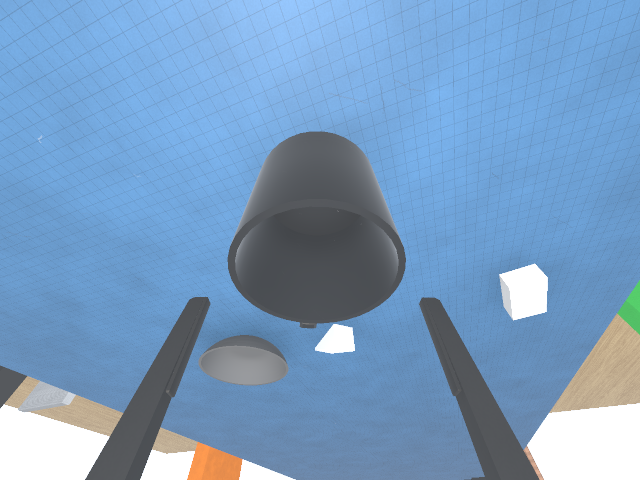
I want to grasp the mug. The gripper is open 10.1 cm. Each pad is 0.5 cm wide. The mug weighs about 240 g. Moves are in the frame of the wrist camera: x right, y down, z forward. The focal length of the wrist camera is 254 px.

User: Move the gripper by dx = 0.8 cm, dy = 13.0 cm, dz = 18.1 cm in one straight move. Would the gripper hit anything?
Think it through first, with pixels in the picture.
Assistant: Path of the gripper's tip: (315, 300) to (324, 372)
Height above the table: 9.7 cm to 4.0 cm
Nothing is in the way.
Answer: No
